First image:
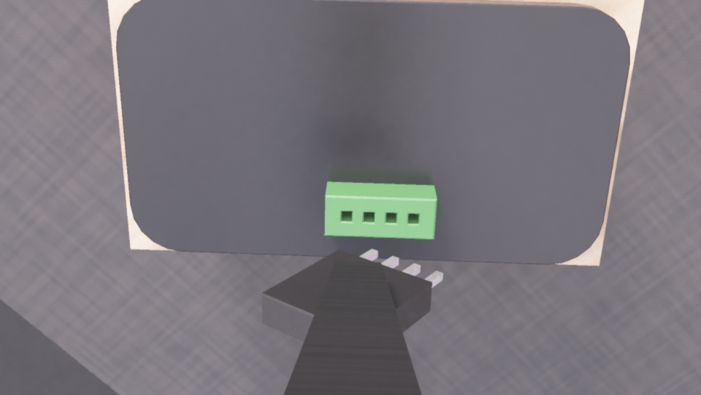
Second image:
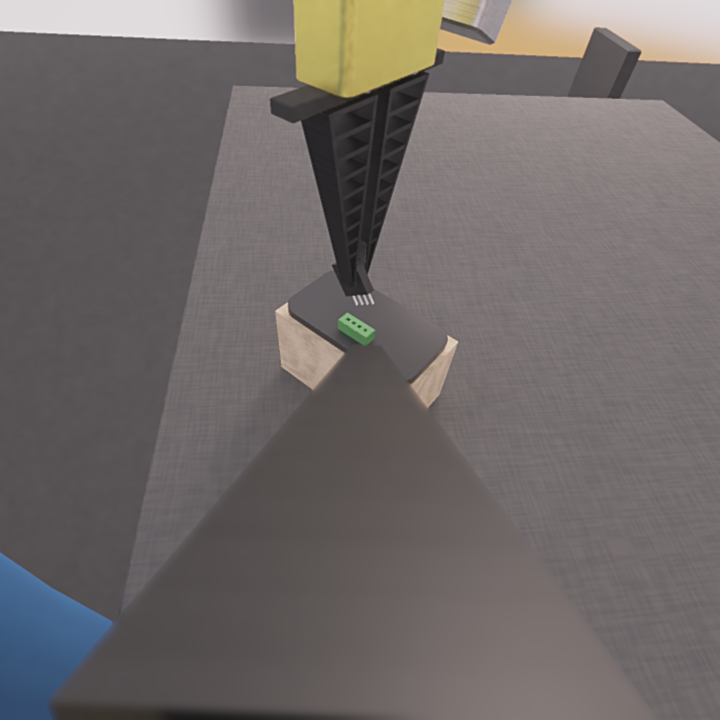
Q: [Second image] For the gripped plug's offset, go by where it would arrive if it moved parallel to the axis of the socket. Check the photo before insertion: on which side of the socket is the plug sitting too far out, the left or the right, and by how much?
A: The right, 4.0 mm
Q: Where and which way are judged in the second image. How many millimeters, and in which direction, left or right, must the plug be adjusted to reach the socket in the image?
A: 4.0 mm, left
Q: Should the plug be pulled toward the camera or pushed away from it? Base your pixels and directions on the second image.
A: pushed
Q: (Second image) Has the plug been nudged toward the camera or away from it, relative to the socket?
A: Toward it
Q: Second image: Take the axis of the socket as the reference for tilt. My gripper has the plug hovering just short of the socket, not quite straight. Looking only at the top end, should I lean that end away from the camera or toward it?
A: Toward the camera.
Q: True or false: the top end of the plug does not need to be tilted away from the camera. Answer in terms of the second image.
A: True
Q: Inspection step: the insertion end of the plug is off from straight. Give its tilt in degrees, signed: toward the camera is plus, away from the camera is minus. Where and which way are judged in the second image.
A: 21.8°
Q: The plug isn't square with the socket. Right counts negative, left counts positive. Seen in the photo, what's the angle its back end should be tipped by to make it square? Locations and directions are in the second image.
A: -27.9°
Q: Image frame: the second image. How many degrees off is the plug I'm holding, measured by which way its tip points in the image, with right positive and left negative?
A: 27.9°
